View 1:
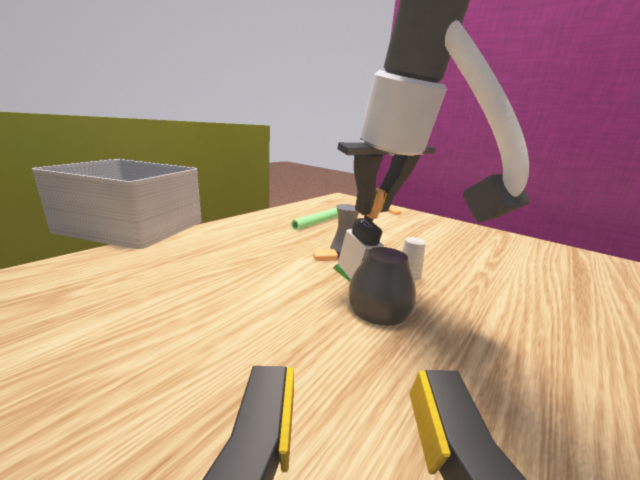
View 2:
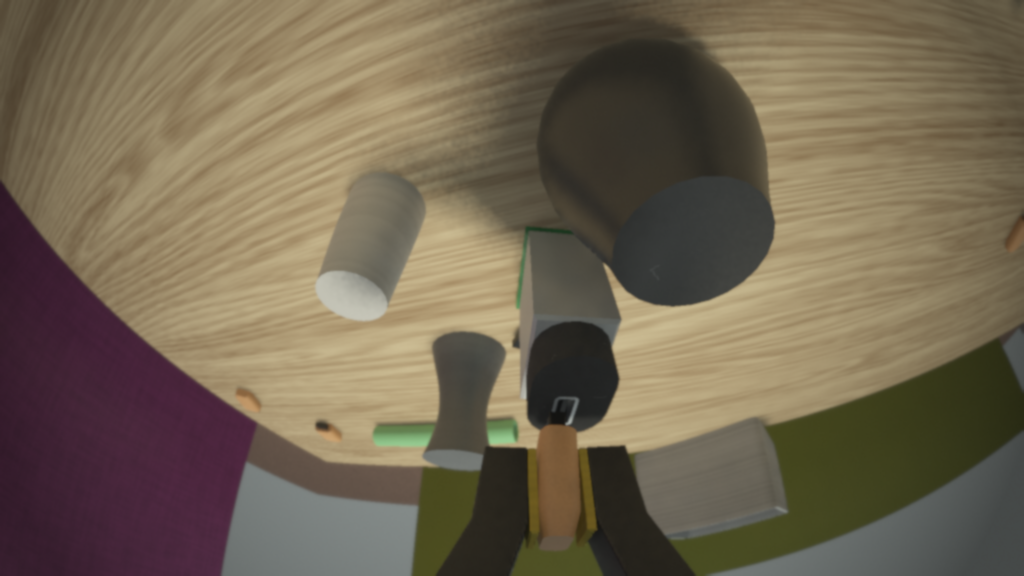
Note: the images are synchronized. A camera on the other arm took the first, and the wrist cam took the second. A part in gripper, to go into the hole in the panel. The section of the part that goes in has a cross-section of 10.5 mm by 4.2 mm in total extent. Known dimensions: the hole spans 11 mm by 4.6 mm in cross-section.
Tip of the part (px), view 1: (368, 220)
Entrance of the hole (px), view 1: (366, 223)
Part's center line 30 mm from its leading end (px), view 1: (377, 192)
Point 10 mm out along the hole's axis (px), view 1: (368, 214)
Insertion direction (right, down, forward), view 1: [-0.17, 0.83, 0.53]
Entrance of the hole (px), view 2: (563, 411)
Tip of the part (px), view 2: (554, 422)
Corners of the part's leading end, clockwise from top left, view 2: (549, 410), (565, 411), (560, 433), (544, 432)
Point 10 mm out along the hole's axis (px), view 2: (566, 443)
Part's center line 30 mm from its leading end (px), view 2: (555, 531)
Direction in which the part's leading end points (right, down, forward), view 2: [0.06, -0.59, 0.80]
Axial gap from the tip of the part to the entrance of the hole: 2.7 mm
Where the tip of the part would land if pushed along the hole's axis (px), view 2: (554, 414)
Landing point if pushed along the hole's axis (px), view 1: (367, 222)
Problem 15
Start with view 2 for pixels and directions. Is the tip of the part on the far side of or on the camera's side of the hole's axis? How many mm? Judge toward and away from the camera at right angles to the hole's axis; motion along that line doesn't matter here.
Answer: Far side, 0.8 mm
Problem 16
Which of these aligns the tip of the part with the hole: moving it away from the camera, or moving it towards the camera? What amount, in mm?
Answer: Towards, 0.8 mm
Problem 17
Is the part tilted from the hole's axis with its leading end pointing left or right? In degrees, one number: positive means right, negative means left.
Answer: +3
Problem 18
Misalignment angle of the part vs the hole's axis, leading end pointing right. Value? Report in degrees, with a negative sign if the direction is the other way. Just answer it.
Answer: +3
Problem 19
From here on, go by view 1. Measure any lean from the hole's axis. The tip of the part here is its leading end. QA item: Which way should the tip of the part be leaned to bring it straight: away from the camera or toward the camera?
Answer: The tip should be leaned 2° away from the camera.
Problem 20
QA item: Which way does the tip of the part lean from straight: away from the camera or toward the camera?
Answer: The tip leans 2° toward the camera.
